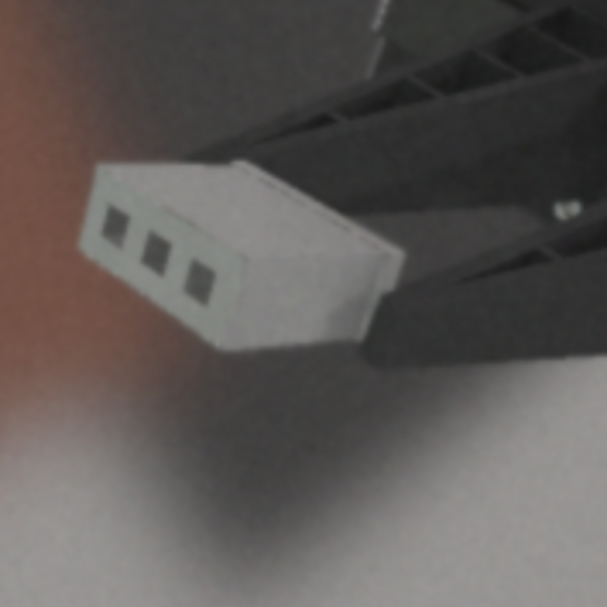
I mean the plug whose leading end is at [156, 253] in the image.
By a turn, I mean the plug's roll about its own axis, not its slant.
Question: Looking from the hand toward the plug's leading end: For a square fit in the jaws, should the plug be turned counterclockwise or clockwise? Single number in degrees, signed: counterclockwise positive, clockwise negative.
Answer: 7
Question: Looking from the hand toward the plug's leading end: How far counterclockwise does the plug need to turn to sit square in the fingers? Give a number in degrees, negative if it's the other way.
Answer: 7
